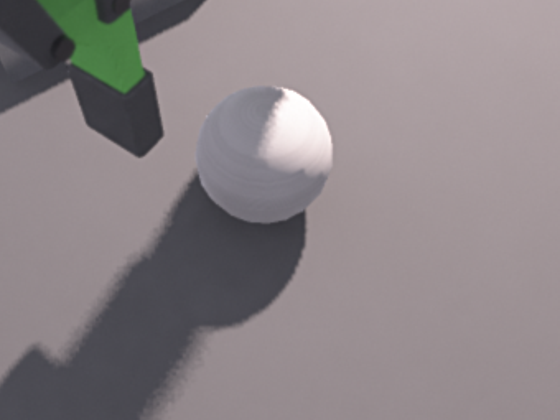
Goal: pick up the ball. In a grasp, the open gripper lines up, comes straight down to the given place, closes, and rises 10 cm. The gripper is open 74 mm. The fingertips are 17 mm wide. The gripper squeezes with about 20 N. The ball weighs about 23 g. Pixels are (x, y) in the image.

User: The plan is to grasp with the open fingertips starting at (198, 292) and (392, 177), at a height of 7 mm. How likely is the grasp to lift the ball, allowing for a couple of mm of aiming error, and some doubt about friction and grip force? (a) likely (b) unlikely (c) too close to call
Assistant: c
